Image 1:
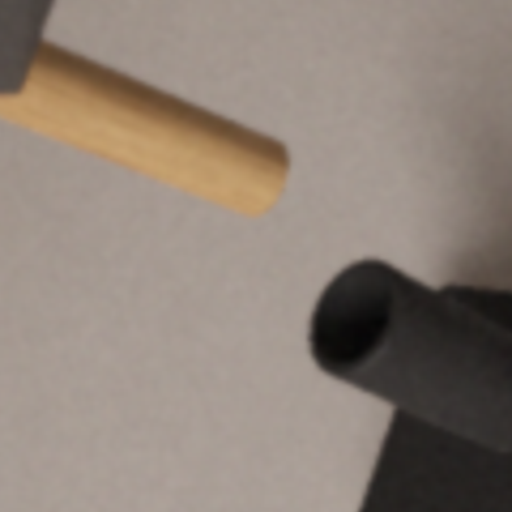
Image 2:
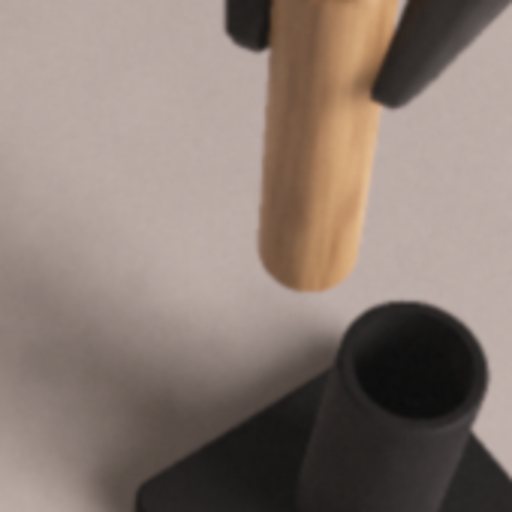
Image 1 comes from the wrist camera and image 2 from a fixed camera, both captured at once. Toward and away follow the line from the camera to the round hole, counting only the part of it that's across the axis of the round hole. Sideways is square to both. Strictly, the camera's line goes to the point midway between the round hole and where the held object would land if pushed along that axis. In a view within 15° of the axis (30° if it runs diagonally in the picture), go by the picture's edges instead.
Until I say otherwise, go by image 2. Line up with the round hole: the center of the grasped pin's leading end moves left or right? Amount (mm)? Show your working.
Tip at [307, 247], round hole at [413, 365]
Gap along the axis ≈ 11.9 mm
Pushed straight in, it lands at [290, 312]
Its miss has a component of 133.4 px left
Scale that way ≈ 11.48 px/mm
Offset = 133.4 / 11.48 = 11.6 mm
=> right, 11.6 mm
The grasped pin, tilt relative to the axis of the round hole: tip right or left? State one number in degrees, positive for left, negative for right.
-2
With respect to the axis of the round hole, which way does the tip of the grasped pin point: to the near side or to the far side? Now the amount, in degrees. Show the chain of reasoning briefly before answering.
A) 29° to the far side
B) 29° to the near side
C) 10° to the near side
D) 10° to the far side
Tip at [307, 247]
30 mm back along its center line: [322, 107]
If it were straight, that would be at [357, 56]
The difference has a component of 55.9 px to the near side
At about 10.85 px/mm, that's 55.9 / 10.85 = 5.2 mm
Its tail end leans asin(5.2 / 30) = 10° that way, so its tip points to the far side
=> D
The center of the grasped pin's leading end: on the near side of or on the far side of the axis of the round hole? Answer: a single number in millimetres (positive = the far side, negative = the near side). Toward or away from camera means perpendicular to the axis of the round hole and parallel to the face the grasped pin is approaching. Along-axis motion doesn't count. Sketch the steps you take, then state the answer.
Image 2: tip at [307, 247], round hole at [413, 365]
Image 1: tip at [268, 180], round hole at [352, 315]
Let g be the gap along the axis, d the offset away from image 2's camera, and s the offset to the right in image 2
s ≈ -11.6 mm
In image 2 it looks 6.2 mm out along the axis: 0.48 g + 0.88 d + 0.04 s = 6.2
In image 1 it looks 14.2 mm out along the axis: 0.74 g - 0.44 d - 0.51 s = 14.2
Solving: g = 11.9 mm, d = 1.1 mm
=> 1.1
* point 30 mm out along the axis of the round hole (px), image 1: [132, 202]
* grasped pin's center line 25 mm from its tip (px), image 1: [55, 91]
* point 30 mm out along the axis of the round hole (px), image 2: [475, 194]
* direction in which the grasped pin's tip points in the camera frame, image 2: [0.14, 0.44, 0.89]
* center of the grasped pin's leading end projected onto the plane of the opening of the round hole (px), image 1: [344, 224]
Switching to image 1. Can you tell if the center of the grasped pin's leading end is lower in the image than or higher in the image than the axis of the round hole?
higher
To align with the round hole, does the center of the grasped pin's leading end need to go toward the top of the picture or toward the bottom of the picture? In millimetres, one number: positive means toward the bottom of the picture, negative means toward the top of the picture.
8.2
